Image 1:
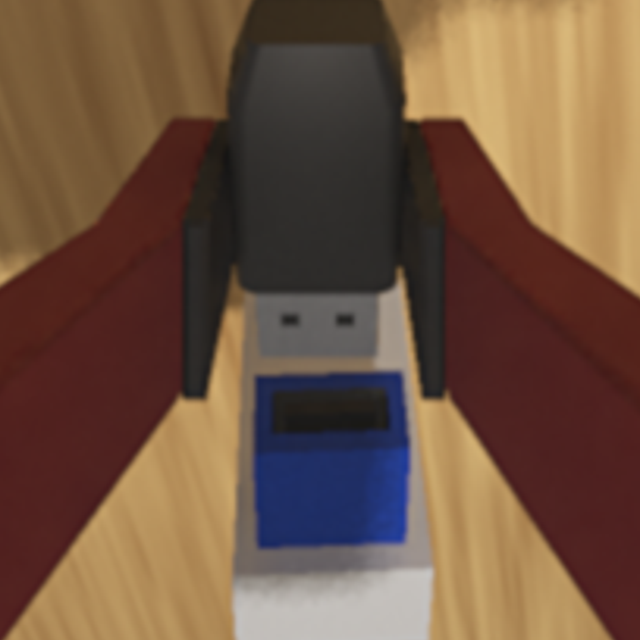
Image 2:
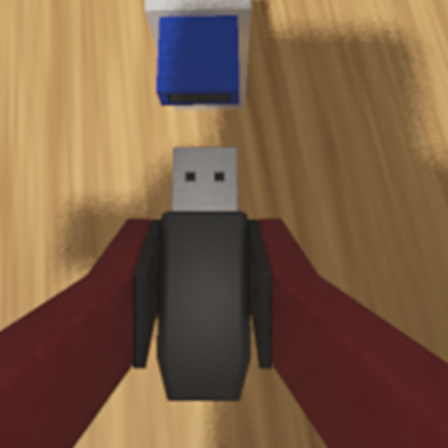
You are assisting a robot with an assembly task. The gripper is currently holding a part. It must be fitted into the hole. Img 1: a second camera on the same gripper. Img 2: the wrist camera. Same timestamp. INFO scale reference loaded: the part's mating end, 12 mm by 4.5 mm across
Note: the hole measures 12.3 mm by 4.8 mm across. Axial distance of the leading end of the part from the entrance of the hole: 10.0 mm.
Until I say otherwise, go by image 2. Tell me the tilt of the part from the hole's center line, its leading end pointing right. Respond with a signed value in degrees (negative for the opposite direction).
+0.1
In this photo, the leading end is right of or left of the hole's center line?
Right
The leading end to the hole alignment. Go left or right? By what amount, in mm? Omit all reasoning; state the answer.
Left, 1.3 mm
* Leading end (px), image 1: [318, 339]
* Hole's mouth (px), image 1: [330, 410]
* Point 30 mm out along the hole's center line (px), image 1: [330, 199]
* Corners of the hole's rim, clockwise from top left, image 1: [271, 390], [387, 386], [391, 430], [270, 434]
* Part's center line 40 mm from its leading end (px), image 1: [316, 20]
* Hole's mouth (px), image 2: [198, 98]
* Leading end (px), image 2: [205, 149]
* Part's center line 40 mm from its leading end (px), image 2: [203, 396]
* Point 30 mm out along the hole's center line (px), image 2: [197, 261]
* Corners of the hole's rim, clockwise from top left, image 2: [166, 94], [230, 93], [230, 102], [169, 103]
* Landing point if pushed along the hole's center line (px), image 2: [205, 99]
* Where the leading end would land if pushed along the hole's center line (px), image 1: [318, 403]
